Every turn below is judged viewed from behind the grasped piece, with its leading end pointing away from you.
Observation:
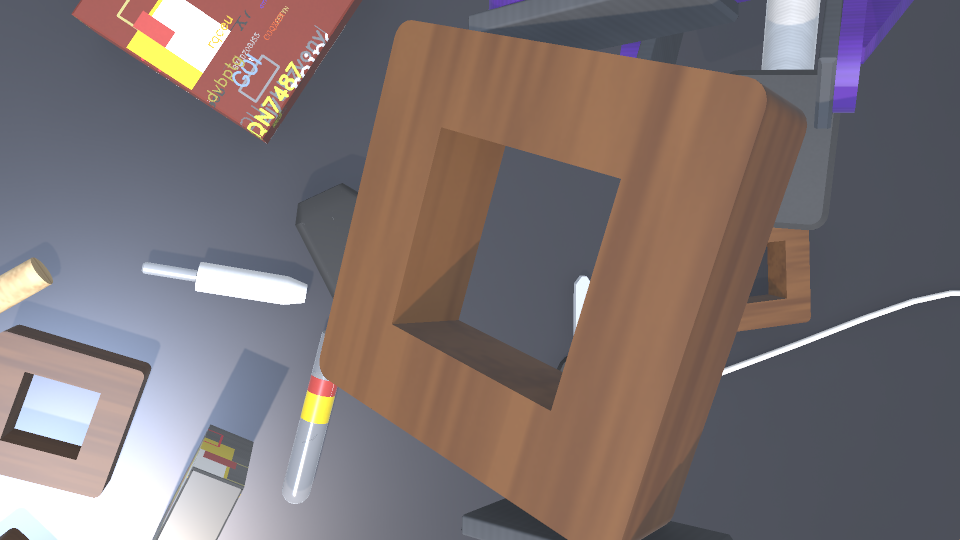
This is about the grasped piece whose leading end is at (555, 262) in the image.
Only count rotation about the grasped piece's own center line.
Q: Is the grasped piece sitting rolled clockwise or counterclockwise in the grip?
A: clockwise
